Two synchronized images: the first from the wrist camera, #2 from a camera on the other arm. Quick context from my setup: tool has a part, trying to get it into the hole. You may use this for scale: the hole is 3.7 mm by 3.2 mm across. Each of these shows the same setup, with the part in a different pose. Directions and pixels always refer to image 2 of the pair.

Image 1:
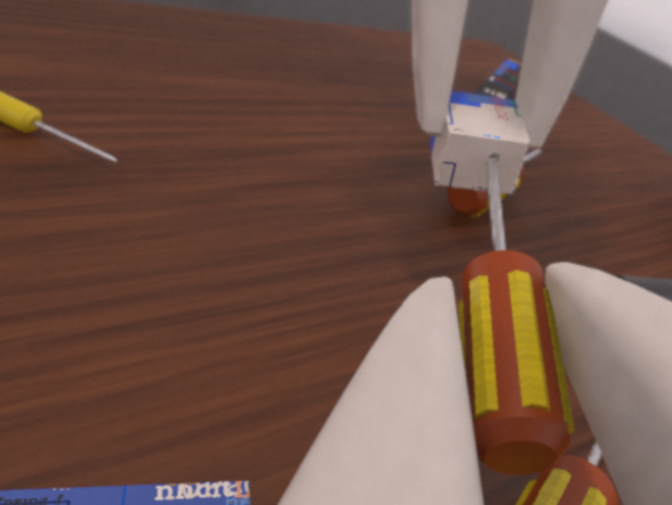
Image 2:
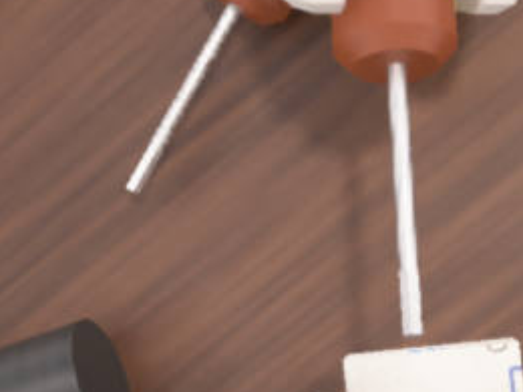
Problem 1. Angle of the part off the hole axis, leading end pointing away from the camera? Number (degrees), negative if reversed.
-6.0
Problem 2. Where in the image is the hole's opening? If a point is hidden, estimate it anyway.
[405, 350]
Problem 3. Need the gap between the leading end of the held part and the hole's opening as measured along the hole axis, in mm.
2

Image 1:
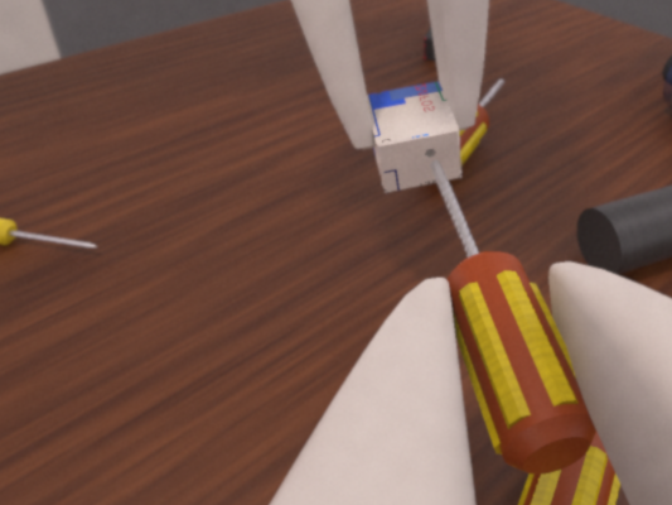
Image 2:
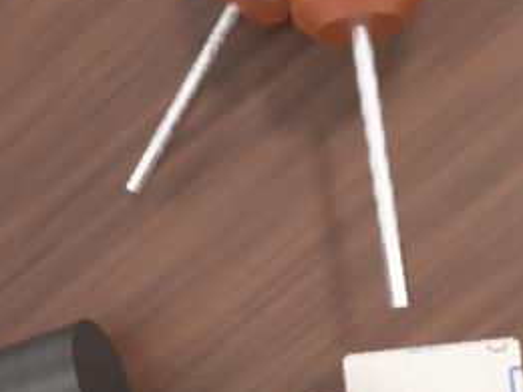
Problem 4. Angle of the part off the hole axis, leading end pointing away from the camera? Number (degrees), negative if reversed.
+0.2
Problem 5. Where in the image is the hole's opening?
[405, 350]
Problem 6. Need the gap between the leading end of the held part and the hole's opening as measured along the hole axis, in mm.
6

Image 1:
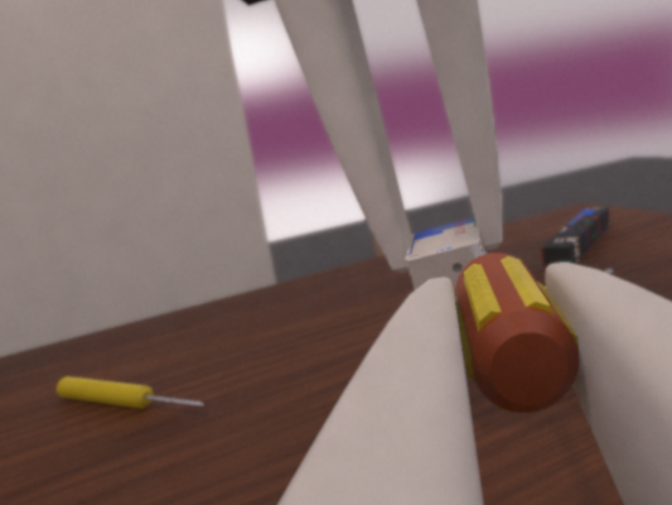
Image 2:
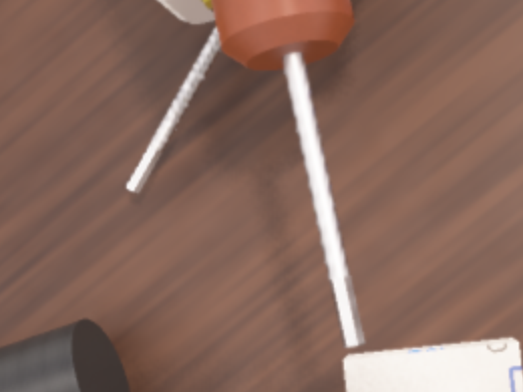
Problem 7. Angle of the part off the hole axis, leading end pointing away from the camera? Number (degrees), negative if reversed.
+4.4
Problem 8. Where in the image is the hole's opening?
[405, 350]
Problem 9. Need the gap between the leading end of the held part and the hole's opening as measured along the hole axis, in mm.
1

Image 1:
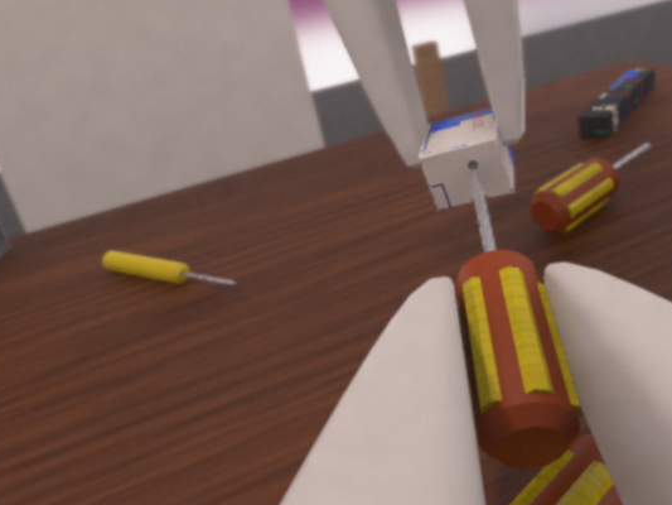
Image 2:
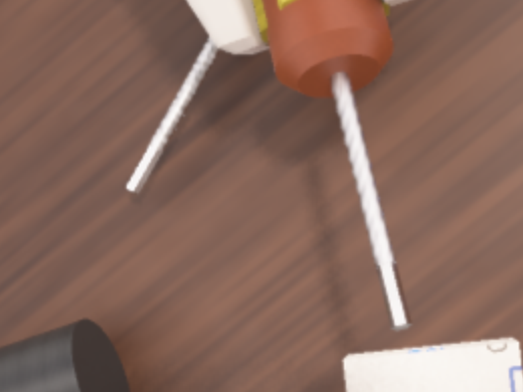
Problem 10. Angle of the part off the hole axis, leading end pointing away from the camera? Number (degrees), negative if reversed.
-9.9
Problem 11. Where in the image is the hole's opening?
[405, 350]
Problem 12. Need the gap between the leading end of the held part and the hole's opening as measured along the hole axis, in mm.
3

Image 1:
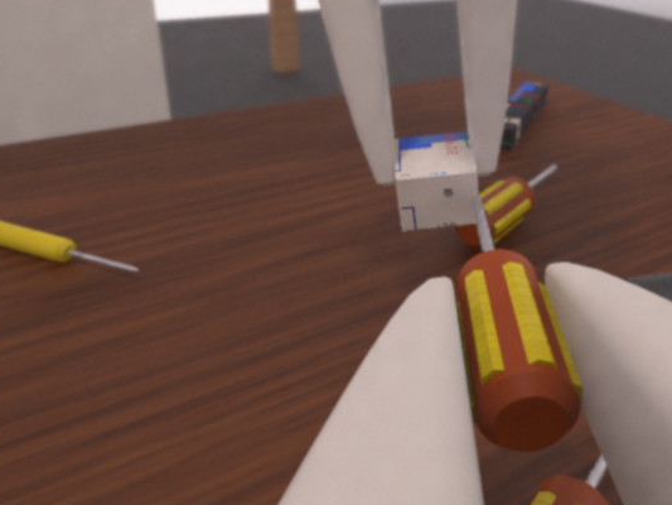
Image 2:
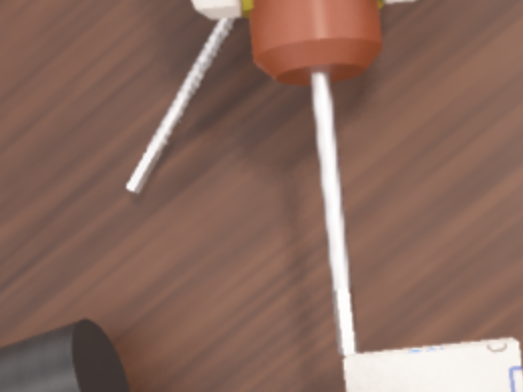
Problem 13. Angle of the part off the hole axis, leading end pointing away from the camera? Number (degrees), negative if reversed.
+5.0
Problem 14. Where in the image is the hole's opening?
[405, 350]
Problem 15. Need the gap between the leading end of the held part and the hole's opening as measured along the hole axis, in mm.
0

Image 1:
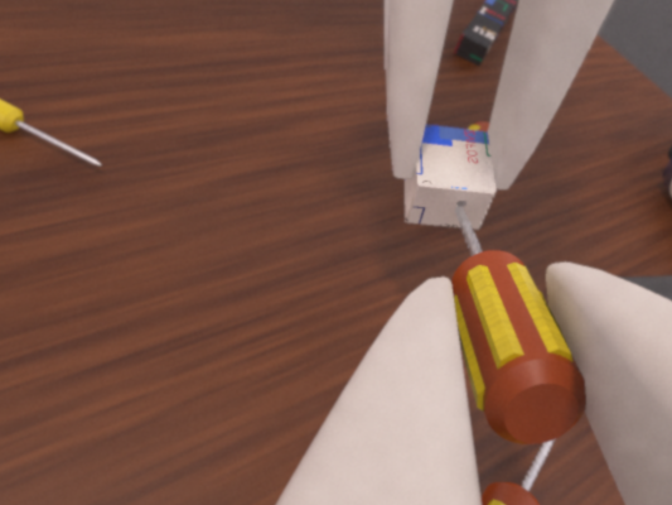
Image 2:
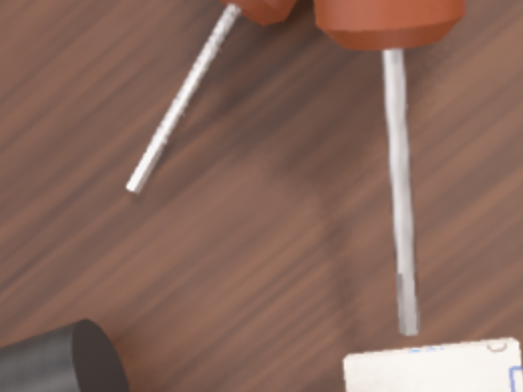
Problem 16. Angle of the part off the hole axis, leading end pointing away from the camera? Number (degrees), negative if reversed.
+27.7
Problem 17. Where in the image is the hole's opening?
[405, 350]
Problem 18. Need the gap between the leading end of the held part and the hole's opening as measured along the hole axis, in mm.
3
